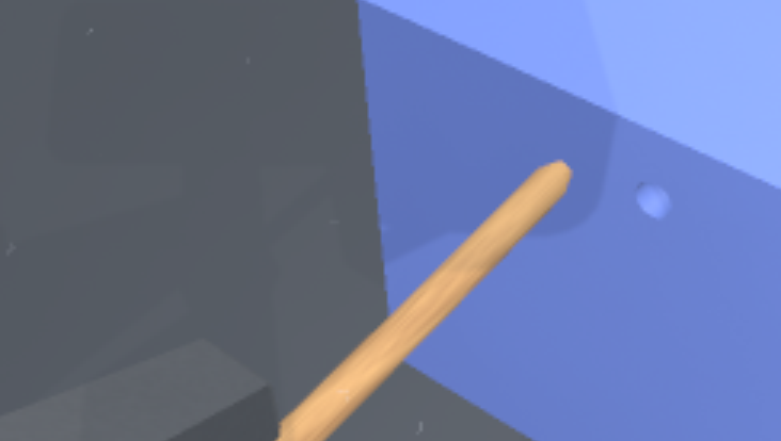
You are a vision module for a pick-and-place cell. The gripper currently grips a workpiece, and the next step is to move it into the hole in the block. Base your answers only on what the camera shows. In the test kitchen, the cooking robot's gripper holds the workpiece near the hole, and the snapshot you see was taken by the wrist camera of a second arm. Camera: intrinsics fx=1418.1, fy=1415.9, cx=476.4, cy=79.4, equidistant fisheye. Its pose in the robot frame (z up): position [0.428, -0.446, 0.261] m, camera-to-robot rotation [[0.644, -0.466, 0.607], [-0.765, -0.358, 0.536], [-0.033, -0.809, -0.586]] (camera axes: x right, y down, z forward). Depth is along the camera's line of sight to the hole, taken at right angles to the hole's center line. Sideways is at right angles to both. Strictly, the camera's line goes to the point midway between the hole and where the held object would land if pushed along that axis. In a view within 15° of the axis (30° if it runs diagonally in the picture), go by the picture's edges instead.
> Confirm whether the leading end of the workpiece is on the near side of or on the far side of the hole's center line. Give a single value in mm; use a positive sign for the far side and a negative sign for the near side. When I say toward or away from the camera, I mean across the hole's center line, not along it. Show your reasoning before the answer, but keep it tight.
Tip at (562, 170), hole at (653, 200)
Gap along the axis ≈ 6.2 mm
Pushed straight in, it lands at (595, 143)
Its miss has a component of 6.3 px to the far side
Scale that way ≈ 5.62 px/mm
Offset = 6.3 / 5.62 = 1.1 mm
Answer: 1.1
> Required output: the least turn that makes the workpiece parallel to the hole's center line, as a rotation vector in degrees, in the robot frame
[0, 2, -4]
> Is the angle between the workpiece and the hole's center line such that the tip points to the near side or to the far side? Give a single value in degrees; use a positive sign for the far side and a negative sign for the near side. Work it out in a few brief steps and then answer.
Tip at (562, 170)
30 mm back along its center line: (396, 338)
If it were straight, that would be at (378, 321)
The difference has a component of 2.3 px to the near side
At about 4.76 px/mm, that's 2.3 / 4.76 = 0.5 mm
Its back end leans asin(0.5 / 30) = 1° that way, so its tip points to the far side
Answer: 1
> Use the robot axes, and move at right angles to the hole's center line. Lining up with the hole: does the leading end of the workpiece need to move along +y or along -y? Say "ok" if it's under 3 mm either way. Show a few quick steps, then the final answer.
Move toward the bottom of the picture ≈ 9.3 mm, along [0.00, -0.83, -0.56]
Move to the far side ≈ -1.1 mm, along [0.00, 0.56, -0.83]
y: 9.3 × -0.83 + -1.1 × 0.56 = -8.3 mm
Answer: -y
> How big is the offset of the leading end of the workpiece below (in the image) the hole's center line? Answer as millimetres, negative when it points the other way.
-9.3
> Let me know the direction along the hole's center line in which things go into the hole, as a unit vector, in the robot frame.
[1.00, 0.00, 0.00]
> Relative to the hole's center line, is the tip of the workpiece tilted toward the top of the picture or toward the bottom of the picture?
Up
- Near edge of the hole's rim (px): (664, 191)
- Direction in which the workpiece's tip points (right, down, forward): [0.58, -0.52, 0.63]
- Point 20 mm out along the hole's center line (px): (544, 298)
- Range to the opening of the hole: 16.1 cm
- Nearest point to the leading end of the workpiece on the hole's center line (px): (621, 229)
